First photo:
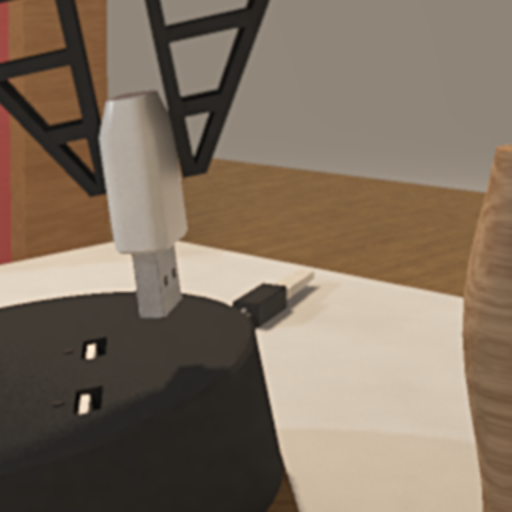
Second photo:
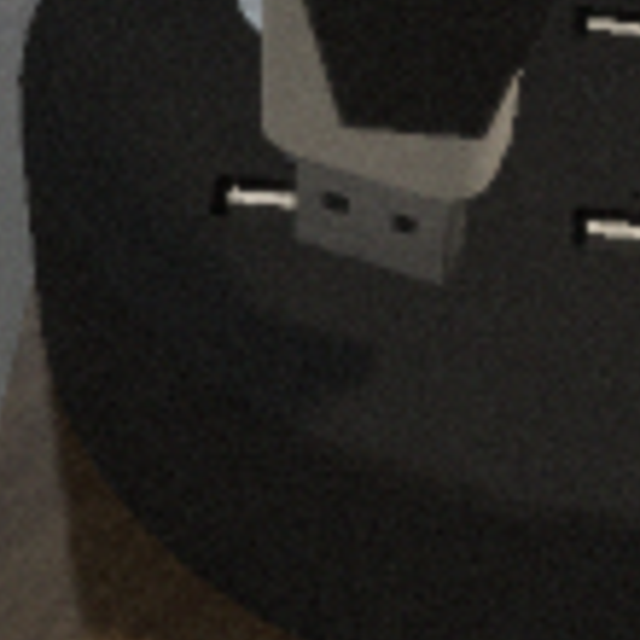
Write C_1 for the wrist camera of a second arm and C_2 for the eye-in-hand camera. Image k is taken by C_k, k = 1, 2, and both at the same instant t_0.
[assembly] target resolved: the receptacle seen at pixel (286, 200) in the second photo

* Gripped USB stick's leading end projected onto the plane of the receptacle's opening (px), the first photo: [174, 368]
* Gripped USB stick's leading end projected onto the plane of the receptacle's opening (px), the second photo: [370, 342]
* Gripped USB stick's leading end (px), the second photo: [377, 242]
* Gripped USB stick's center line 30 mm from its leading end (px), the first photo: [138, 142]
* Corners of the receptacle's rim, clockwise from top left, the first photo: [75, 390], [103, 385], [101, 409], [72, 414]
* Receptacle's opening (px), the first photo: [88, 399]
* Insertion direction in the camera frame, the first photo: [0.22, 0.97, 0.11]
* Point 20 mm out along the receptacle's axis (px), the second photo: [291, 16]
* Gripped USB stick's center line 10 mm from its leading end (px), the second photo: [384, 152]
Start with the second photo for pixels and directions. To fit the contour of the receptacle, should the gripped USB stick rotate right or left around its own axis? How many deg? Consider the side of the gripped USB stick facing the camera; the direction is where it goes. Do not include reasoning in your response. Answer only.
Right, 16.7°
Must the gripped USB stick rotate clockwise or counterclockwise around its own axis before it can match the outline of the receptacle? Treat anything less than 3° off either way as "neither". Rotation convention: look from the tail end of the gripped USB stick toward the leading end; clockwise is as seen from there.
Counterclockwise
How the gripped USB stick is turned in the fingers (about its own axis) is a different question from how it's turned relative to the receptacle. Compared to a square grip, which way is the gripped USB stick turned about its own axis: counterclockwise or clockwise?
Clockwise
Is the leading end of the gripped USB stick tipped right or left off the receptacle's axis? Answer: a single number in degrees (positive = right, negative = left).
0.1
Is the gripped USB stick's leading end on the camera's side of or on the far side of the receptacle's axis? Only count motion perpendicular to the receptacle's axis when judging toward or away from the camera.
Camera's side
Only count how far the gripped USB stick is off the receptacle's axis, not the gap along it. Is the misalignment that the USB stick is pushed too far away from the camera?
No
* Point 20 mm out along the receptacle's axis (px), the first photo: [63, 289]
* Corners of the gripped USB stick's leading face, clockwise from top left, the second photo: [314, 199], [462, 246], [442, 288], [292, 240]
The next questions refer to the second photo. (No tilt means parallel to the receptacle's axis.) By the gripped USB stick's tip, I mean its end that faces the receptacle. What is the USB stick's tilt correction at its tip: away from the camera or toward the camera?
The tip needs 4.2° toward the camera.
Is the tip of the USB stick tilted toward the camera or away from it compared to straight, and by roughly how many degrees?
Away from the camera, 4.2°
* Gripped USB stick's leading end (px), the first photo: [161, 308]
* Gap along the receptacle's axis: 11.1 mm
